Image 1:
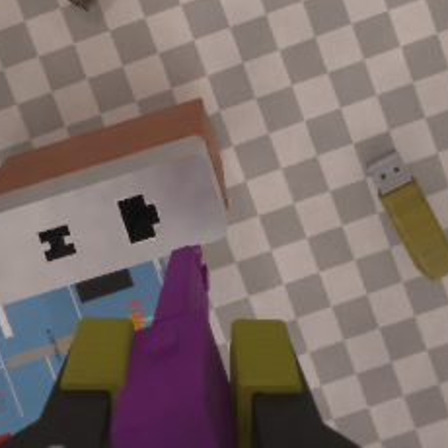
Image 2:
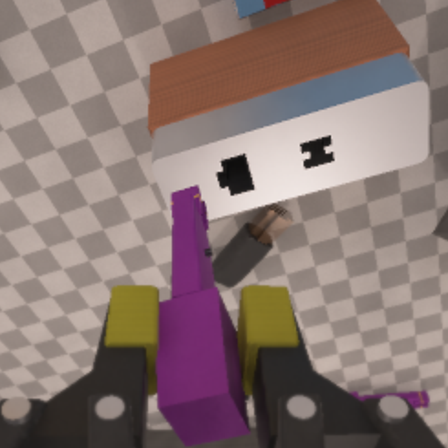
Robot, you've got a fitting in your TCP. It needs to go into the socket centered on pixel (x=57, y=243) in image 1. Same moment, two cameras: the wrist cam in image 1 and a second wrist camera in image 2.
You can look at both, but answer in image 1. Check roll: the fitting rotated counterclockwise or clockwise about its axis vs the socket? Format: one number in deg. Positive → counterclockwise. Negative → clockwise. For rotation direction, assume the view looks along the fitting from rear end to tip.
1
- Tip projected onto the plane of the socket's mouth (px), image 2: [187, 164]
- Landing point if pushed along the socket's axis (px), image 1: [190, 232]

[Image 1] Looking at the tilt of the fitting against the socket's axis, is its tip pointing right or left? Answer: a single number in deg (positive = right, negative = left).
2
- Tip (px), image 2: [188, 199]

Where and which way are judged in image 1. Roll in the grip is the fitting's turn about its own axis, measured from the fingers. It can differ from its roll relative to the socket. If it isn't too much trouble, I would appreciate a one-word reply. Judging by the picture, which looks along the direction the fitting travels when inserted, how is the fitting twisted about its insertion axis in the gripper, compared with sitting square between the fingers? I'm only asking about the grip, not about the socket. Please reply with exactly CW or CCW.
CCW

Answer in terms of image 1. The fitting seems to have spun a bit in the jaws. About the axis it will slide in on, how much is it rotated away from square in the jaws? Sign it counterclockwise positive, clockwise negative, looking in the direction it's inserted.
19°

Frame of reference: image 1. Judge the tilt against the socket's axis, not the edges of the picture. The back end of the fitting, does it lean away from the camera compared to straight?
No

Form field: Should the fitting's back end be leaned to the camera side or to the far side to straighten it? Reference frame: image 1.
The back end should be leaned 3° to the far side.
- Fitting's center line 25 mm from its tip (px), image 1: [186, 316]

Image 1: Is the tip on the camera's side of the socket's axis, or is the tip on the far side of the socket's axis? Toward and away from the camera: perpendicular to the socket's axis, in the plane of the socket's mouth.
Camera's side
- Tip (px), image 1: [189, 262]
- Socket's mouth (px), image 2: [317, 152]
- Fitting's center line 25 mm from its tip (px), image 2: [194, 267]
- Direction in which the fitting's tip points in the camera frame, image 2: [-0.05, -0.77, 0.64]
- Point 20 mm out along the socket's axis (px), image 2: [331, 194]
